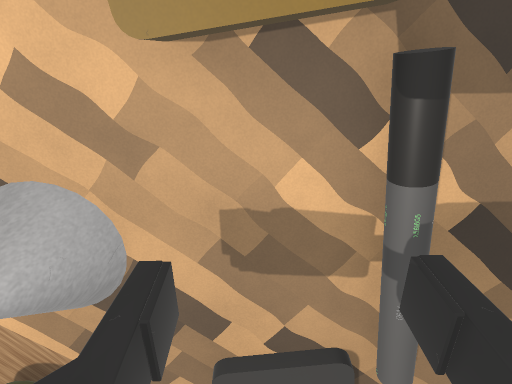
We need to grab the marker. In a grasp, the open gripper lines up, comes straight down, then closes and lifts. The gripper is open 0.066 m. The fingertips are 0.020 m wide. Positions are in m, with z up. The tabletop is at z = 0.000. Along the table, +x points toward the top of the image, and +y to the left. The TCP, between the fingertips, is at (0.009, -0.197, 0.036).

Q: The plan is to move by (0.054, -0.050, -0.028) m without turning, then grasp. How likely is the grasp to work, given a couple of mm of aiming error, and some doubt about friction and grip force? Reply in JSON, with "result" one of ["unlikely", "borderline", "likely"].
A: {"result": "likely"}

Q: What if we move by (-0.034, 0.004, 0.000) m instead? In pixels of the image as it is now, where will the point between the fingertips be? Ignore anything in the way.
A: (274, 366)

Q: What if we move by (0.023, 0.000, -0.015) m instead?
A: (287, 192)

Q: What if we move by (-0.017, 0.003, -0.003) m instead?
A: (277, 323)
